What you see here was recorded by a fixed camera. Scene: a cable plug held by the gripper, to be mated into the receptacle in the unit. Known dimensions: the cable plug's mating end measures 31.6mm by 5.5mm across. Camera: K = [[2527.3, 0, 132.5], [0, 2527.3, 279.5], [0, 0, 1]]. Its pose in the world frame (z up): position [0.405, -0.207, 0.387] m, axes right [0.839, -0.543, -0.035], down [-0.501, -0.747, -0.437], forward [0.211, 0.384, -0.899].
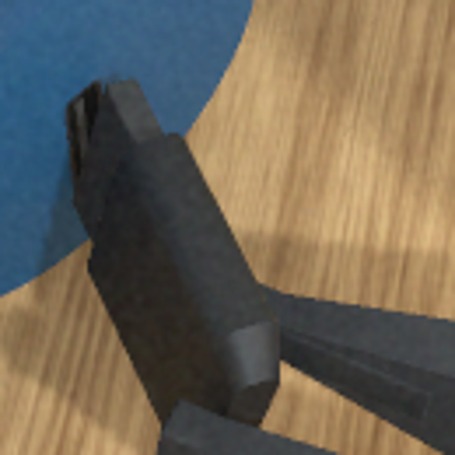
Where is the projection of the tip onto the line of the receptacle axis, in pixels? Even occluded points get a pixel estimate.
[96, 153]

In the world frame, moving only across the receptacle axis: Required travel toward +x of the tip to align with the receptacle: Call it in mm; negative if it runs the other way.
-1.5

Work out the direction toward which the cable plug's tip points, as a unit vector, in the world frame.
[0.17, 0.98, -0.02]

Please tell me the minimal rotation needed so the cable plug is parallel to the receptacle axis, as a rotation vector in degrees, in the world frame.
[1, 0, 21]

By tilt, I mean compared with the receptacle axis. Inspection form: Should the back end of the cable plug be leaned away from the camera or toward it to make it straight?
The back end should be leaned 8.5° away from the camera.

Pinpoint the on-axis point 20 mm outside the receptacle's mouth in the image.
[177, 226]

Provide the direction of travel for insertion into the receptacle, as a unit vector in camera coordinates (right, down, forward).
[-0.69, -0.64, 0.34]

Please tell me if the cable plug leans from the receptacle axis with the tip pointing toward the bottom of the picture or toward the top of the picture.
Up

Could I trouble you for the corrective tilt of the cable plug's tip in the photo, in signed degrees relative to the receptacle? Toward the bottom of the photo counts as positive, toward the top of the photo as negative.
+19.3°

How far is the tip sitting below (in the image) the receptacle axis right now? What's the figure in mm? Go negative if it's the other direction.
-2.1

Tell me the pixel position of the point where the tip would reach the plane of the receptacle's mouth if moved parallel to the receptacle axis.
[94, 133]

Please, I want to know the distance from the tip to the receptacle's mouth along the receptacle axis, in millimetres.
2.0 mm

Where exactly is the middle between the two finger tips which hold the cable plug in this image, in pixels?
[203, 365]

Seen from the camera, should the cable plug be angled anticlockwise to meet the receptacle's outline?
Yes

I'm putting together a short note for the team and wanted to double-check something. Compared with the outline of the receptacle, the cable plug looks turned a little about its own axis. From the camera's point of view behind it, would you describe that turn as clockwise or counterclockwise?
Clockwise

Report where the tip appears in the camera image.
[102, 141]

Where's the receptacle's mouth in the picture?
[87, 145]
